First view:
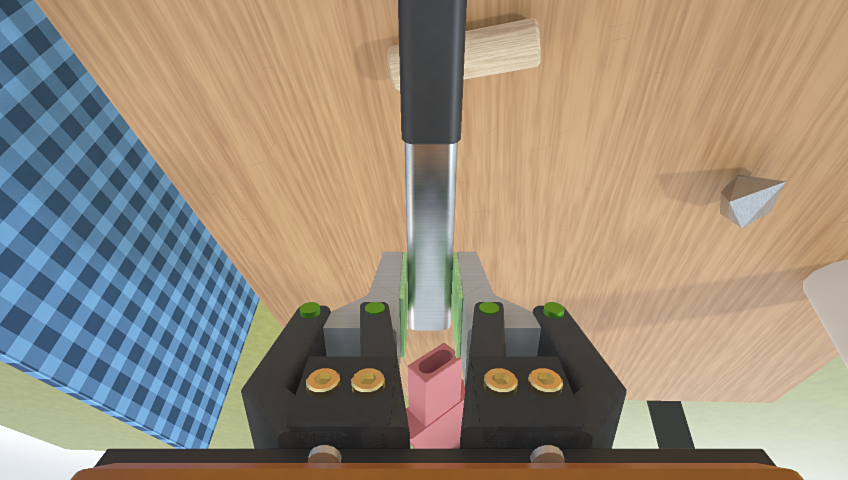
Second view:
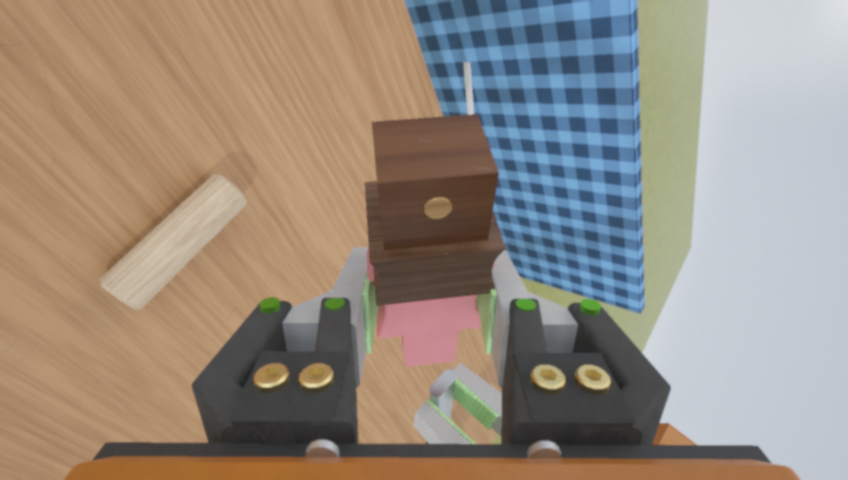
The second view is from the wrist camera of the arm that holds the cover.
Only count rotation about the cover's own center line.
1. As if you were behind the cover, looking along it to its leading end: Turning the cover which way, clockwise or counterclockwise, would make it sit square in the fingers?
Clockwise
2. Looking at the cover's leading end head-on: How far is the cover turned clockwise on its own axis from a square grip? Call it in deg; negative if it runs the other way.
8
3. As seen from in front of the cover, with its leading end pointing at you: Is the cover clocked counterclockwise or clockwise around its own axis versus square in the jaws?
Clockwise
